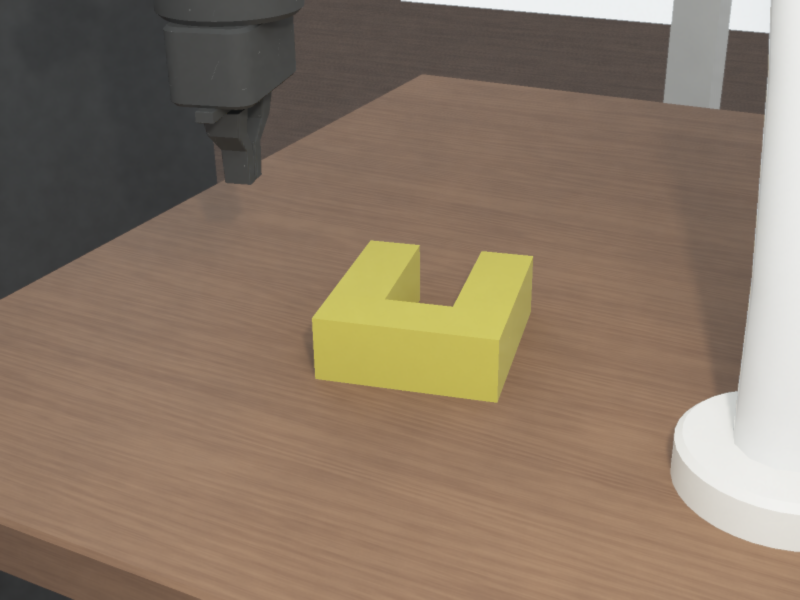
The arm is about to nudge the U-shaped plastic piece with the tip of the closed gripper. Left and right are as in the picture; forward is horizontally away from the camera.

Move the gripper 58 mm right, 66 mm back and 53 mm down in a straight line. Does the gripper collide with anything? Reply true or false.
true
